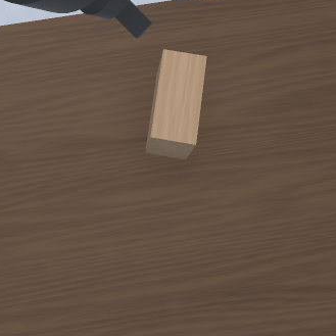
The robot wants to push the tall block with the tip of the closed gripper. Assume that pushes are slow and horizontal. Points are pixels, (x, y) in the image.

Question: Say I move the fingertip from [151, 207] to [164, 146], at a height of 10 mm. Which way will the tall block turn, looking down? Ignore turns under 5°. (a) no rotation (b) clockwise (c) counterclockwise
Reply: a
